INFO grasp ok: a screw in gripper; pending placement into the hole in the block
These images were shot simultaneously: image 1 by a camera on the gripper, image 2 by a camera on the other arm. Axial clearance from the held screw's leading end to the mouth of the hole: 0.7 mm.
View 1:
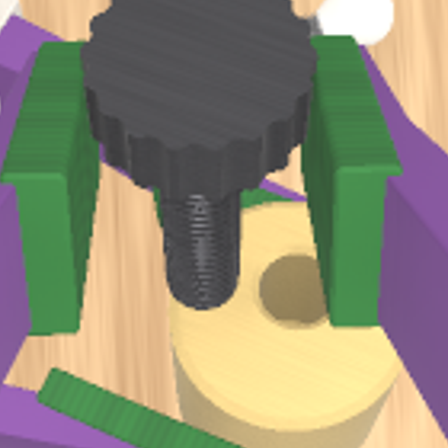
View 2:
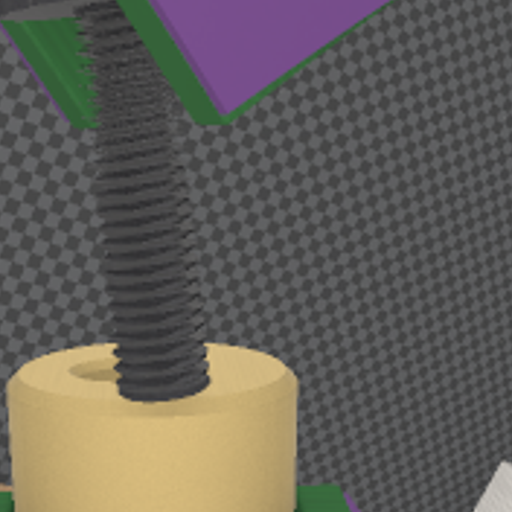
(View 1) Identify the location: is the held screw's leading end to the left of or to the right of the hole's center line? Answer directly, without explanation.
left
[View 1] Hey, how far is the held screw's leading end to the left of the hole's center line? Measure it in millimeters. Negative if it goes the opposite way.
15.5
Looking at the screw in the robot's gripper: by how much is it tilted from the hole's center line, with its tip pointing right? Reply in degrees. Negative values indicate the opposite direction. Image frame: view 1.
0
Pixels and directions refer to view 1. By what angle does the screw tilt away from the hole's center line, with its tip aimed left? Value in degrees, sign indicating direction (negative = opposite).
0
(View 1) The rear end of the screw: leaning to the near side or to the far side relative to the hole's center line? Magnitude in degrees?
far side, 6°
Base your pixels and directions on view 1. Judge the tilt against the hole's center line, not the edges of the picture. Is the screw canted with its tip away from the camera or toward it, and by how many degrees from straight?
Tip toward the camera, 6°
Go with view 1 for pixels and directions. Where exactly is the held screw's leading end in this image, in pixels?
(202, 279)
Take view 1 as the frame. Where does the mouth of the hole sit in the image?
(298, 286)
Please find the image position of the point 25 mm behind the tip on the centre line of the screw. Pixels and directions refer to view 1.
(201, 197)
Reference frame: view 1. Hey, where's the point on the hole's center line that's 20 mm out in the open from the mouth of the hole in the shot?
(306, 236)
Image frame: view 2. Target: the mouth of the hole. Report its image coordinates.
(124, 368)
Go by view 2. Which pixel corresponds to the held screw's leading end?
(164, 388)
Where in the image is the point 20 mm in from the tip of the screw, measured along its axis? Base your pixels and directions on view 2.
(146, 229)
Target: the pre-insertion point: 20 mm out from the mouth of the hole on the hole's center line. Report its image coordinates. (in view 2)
(120, 223)
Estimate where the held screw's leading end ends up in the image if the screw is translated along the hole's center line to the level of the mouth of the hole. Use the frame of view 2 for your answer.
(164, 394)
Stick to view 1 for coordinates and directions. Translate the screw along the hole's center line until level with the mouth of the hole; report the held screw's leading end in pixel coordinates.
(202, 281)
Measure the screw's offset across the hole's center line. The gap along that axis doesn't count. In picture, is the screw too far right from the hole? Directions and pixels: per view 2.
Yes
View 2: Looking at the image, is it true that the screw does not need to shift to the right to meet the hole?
Yes
